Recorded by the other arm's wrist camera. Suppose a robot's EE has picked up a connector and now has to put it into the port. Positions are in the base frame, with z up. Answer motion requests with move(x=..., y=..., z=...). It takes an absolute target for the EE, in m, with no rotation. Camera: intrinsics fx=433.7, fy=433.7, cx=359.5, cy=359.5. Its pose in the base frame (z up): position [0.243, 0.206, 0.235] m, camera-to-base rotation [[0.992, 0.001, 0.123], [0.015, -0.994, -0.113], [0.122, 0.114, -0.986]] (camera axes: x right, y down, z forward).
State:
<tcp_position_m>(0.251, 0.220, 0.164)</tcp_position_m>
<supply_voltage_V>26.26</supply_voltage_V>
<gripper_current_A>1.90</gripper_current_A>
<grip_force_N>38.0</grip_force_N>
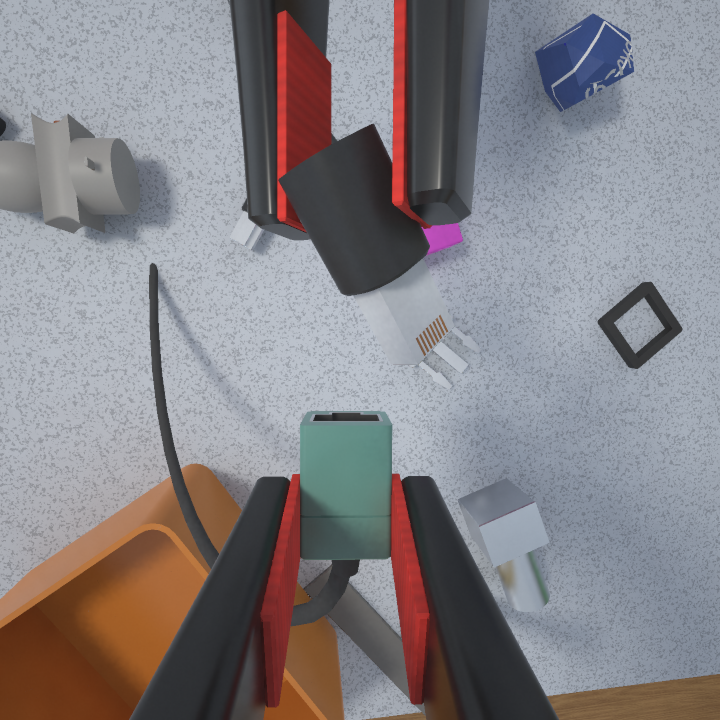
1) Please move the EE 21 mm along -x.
move(x=0.230, y=0.220, z=0.164)
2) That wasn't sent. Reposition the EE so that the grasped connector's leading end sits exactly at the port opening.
move(x=0.238, y=0.206, z=0.157)
